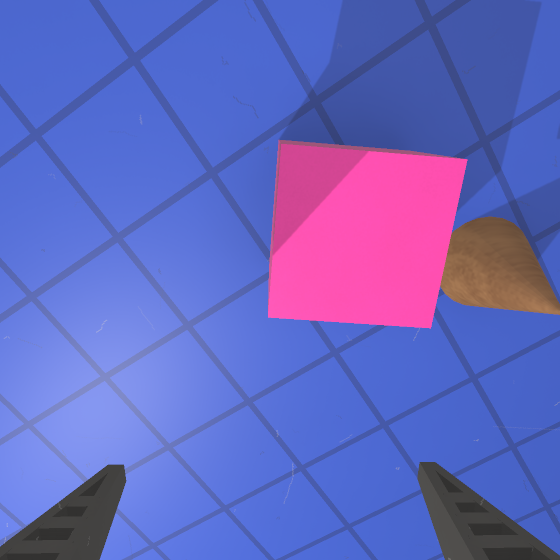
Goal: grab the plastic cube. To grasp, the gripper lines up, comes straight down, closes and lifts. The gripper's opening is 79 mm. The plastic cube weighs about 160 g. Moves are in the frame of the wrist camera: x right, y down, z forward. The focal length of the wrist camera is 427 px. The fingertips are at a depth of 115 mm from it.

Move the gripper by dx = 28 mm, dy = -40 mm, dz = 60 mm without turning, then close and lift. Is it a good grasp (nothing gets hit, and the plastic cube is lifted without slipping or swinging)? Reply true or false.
false

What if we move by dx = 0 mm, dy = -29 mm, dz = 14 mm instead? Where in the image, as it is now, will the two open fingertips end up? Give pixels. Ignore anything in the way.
[141, 356] and [402, 355]

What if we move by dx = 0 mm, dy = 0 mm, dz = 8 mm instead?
[134, 460] and [409, 458]

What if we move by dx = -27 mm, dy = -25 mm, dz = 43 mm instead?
[93, 351] and [308, 350]
